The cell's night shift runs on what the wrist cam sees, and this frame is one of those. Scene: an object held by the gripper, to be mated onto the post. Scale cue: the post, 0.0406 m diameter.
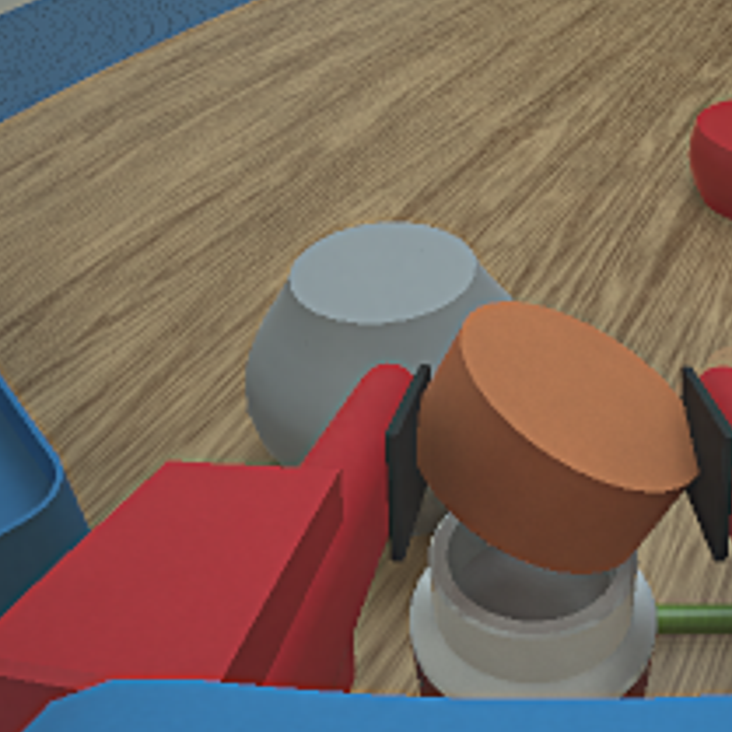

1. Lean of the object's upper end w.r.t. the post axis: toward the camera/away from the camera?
away
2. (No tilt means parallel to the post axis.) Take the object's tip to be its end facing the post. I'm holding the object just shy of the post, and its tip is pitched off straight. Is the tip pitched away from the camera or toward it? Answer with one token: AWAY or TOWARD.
TOWARD
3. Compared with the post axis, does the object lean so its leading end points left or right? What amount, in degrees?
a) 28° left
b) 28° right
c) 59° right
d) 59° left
a
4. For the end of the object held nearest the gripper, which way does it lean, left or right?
right
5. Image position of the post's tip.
[533, 552]
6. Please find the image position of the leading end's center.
[529, 472]
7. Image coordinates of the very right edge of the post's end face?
[634, 551]
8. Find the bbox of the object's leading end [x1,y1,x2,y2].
[409, 384, 641, 574]
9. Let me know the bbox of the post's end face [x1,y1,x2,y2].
[432, 481, 633, 633]
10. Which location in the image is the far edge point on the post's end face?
[533, 480]
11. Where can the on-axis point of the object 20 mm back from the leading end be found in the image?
[586, 390]
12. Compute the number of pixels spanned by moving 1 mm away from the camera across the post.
3.9
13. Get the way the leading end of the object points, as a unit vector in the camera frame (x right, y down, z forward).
[-0.48, 0.78, 0.40]
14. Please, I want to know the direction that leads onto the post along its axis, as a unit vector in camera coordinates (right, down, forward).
[-0.02, 0.83, 0.55]
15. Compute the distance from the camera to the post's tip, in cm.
17.9 cm
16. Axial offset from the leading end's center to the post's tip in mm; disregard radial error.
22 mm
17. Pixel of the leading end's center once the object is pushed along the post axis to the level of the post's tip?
[529, 552]
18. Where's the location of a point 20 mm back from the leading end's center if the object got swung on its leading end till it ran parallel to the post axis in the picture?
[529, 385]
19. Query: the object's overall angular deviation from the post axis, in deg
28°
